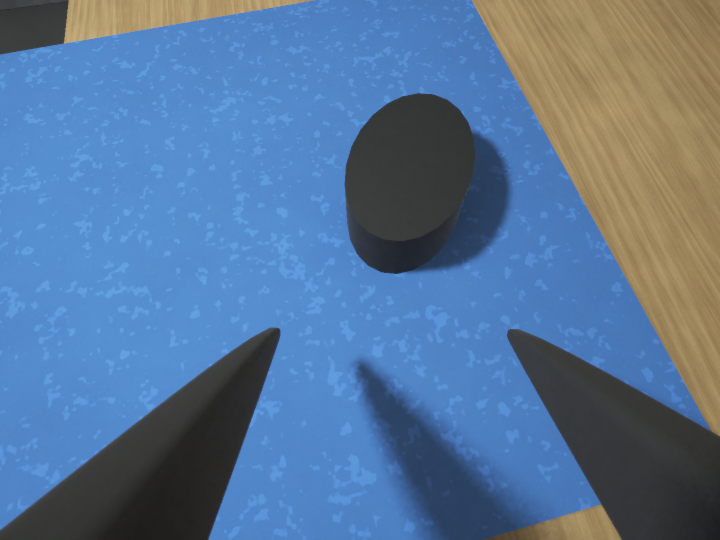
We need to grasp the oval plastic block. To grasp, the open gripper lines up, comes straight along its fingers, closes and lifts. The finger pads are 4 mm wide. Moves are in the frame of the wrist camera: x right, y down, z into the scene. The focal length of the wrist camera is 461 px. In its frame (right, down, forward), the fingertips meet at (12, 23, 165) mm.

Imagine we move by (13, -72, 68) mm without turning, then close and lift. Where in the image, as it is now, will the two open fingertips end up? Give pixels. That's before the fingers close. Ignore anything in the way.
(329, 171) and (489, 171)

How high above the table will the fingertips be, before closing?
12 mm

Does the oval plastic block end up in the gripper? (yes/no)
yes

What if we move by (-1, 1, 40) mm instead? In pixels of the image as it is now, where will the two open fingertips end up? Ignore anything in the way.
(293, 321) and (475, 322)

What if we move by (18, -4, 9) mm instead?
(331, 319) and (547, 320)

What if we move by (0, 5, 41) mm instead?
(296, 331) and (477, 332)

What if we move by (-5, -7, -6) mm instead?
(262, 315) and (498, 316)

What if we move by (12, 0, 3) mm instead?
(315, 331) and (538, 332)

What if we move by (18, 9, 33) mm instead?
(336, 343) and (525, 345)

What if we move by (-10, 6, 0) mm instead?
(252, 350) and (479, 351)
